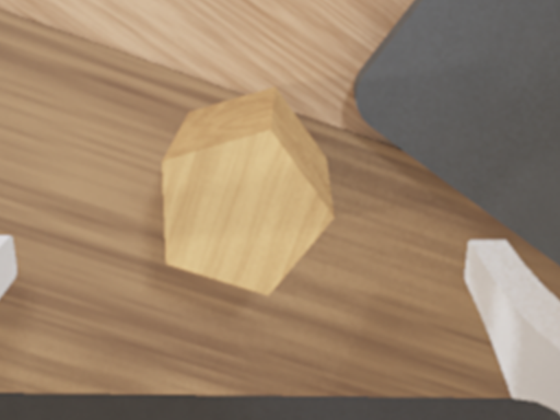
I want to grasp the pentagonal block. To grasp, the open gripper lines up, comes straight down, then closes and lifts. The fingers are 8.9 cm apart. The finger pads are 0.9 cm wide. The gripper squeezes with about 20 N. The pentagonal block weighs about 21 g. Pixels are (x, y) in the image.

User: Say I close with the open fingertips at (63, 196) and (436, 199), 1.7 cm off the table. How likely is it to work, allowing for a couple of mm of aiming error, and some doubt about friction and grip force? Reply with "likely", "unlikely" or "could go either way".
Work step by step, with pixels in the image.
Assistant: Way in: clear.
The fingers overlap it by 2.3 cm from their tips.
Width at the pads: 3.4 cm
Once gripped, the pads press on it head-on.
Weight: about 21 g
Center of mass: (246, 182), 0.5 cm horizontally from the middle of where it's gripped
The pads can hold that.
Answer: likely
